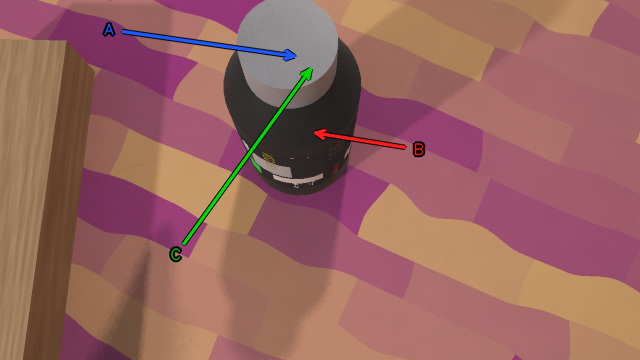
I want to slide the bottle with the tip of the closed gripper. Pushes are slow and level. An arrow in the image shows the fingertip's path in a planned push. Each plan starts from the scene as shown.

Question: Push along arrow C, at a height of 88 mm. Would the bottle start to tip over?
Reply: Yes.

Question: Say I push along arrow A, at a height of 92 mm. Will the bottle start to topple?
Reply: Yes.
